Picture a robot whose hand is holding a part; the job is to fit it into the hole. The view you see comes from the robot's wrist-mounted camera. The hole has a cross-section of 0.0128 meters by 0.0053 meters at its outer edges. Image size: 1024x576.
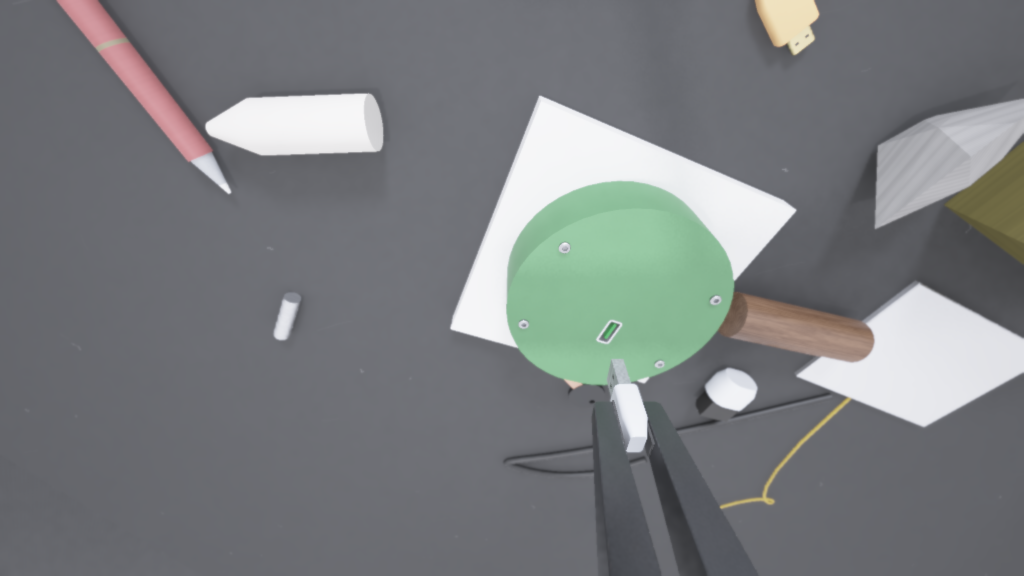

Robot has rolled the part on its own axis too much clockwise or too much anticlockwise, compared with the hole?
anticlockwise
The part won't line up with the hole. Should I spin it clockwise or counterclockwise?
Spin it 21° clockwise.
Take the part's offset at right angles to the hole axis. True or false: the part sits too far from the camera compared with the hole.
False
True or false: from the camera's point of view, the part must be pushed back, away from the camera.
True
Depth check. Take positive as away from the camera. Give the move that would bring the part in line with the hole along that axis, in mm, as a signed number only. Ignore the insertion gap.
+16.6
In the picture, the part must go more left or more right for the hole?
More right
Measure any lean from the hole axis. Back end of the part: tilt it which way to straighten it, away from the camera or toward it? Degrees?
Toward the camera, 2°
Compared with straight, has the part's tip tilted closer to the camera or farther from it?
Closer to the camera.
